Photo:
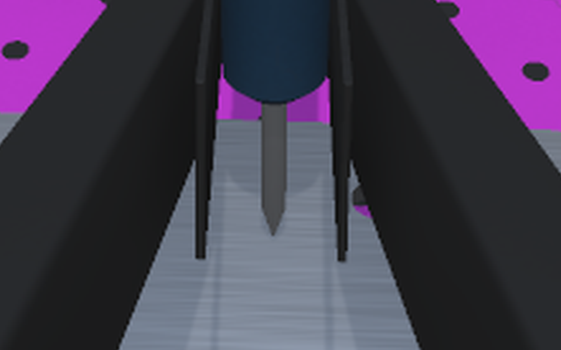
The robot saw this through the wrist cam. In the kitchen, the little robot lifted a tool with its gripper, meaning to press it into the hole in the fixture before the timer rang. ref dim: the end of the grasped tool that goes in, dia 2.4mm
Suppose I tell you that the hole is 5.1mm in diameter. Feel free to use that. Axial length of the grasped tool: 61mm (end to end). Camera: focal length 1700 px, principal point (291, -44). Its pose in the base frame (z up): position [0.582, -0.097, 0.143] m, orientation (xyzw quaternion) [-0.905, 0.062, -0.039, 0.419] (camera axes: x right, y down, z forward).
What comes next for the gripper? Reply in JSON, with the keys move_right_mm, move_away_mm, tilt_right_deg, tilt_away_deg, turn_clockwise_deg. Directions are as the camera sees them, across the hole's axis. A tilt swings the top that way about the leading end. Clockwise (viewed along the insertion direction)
{"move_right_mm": 10.1, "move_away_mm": 6.3, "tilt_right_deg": 1, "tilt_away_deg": -8, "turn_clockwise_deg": 0}

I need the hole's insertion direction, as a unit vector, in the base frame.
[0.00, 0.00, -1.00]

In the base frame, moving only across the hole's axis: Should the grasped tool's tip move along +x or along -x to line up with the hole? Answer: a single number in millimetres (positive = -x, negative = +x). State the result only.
-11

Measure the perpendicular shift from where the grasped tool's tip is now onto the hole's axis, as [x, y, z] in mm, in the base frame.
[11.1, 4.2, 0.0]

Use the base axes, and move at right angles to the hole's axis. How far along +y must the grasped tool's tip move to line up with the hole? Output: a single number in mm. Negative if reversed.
4
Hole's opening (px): (376, 199)
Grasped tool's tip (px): (273, 234)
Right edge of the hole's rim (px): (401, 200)
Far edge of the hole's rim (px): (376, 180)
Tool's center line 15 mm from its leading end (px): (274, 113)
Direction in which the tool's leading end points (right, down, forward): [-0.01, 0.84, 0.54]
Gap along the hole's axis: 1 mm
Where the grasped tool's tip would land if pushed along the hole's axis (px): (273, 241)
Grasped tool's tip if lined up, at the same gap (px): (376, 191)
